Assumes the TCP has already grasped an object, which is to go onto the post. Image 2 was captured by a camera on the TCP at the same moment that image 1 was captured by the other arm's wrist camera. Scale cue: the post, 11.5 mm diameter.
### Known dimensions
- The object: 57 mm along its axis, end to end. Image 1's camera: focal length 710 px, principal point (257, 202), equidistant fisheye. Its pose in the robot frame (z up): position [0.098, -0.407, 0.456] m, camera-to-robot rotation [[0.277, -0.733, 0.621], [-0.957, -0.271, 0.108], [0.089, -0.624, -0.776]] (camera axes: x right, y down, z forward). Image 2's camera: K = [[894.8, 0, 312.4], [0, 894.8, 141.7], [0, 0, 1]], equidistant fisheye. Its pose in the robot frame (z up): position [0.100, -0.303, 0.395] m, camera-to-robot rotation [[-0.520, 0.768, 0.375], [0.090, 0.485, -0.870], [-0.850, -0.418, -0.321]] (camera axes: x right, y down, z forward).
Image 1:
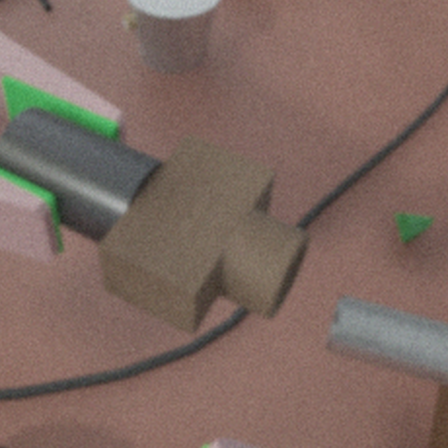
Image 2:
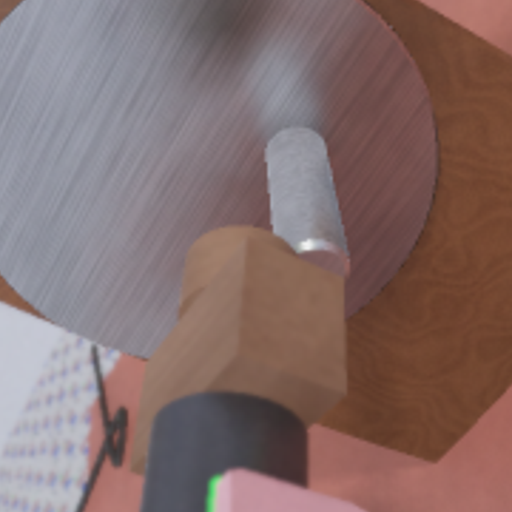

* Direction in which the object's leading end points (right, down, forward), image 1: [0.89, 0.39, -0.21]
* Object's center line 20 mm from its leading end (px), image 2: (233, 380)
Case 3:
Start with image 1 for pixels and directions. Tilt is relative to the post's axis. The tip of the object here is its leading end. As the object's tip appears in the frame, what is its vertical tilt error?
Tip tilted down
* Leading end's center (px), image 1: (291, 277)
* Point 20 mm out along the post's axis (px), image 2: (327, 362)
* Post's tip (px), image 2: (314, 273)
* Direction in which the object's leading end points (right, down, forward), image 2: [0.00, -0.61, 0.79]
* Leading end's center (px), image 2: (243, 266)
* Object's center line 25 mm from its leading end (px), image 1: (163, 218)
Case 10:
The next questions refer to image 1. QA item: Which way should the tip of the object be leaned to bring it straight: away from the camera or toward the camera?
The tip should be leaned 5° away from the camera.
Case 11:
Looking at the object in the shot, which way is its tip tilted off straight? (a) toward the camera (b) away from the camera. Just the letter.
a
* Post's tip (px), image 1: (331, 322)
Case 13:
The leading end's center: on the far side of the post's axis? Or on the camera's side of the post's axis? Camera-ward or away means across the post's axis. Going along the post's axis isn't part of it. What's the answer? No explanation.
Camera's side
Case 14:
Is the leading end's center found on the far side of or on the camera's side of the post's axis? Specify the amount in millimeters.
13 mm to the camera's side
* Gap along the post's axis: 9 mm
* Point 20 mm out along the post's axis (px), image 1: (229, 292)
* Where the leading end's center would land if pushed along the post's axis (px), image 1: (343, 292)
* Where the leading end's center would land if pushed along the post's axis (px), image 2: (241, 229)
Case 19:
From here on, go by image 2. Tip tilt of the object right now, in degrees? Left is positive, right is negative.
-6°
